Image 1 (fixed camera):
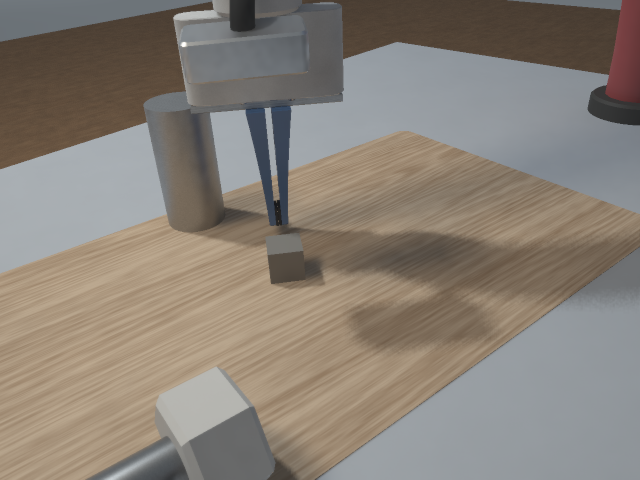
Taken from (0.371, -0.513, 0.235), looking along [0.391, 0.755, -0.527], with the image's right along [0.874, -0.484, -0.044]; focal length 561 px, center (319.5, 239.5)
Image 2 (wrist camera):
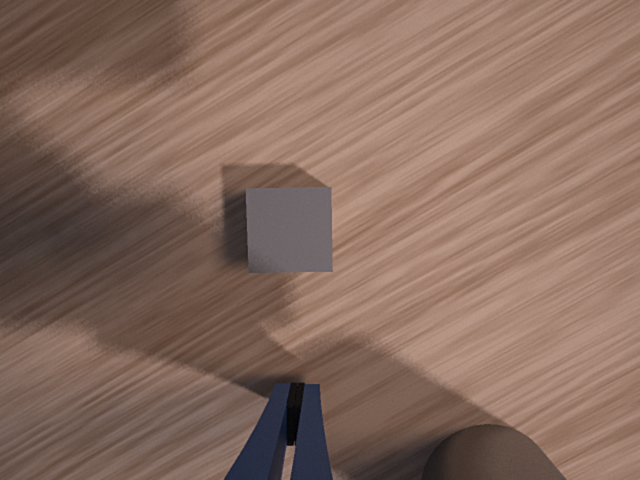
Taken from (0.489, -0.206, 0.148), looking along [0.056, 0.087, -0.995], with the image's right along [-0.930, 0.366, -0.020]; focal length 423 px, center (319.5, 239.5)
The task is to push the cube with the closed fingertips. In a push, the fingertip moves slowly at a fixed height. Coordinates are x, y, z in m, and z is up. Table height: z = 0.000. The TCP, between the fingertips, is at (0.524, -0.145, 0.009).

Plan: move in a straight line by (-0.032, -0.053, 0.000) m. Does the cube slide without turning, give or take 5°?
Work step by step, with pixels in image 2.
The push goes from (297, 400) to (328, 224).
In image 2, it goes mostly up.
The center of mass is at (293, 227).
The push's line passes right of the center of mass.
Pushing up, right of the center of mass, turns it counterclockwise.
Answer: No

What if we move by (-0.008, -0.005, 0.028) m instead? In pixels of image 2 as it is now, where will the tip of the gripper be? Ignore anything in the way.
(311, 422)

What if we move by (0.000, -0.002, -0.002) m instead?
(296, 391)
